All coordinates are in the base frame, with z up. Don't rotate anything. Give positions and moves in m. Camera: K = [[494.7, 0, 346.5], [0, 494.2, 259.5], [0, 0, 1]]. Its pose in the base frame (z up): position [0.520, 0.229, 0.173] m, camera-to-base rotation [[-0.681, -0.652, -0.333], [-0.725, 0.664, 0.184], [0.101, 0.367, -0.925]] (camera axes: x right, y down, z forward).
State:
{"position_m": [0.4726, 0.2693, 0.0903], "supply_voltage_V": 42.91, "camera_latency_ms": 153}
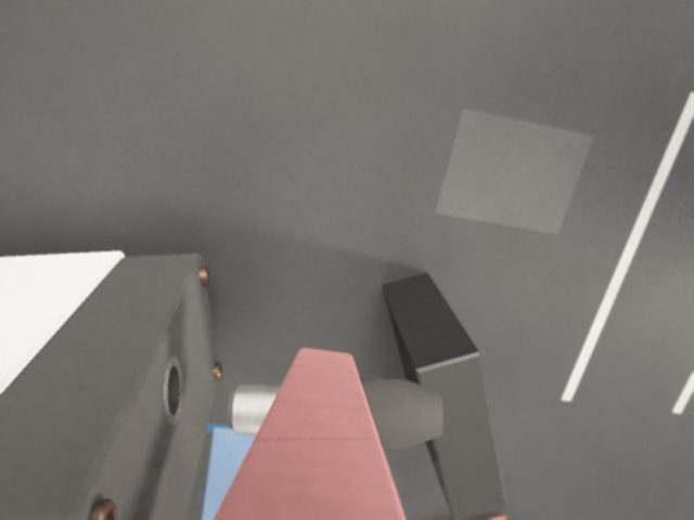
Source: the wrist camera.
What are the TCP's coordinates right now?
[0.4726, 0.2693, 0.0903]
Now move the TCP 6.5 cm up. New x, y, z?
[0.4726, 0.2693, 0.1553]
